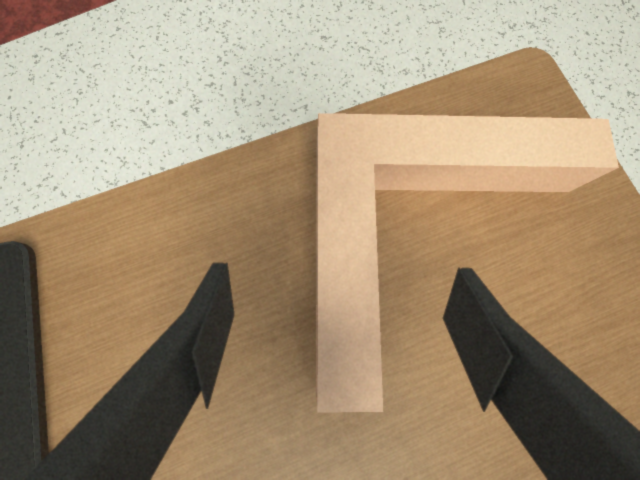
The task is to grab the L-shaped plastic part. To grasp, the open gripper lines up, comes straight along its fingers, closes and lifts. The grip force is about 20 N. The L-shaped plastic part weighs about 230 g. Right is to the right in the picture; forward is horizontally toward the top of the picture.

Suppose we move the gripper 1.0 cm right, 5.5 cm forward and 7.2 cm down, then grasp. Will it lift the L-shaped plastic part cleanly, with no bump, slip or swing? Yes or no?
Yes
